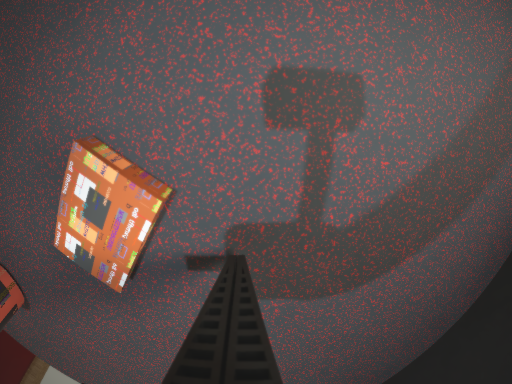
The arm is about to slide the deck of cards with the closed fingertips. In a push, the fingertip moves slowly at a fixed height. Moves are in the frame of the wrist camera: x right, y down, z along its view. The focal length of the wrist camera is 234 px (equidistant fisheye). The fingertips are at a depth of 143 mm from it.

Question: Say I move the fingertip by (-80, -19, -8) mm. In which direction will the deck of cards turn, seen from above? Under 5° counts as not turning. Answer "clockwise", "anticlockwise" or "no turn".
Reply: no turn

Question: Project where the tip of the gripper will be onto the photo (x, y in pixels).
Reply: (117, 227)

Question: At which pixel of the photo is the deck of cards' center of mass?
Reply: (101, 222)

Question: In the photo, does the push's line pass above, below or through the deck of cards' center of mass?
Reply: Through it
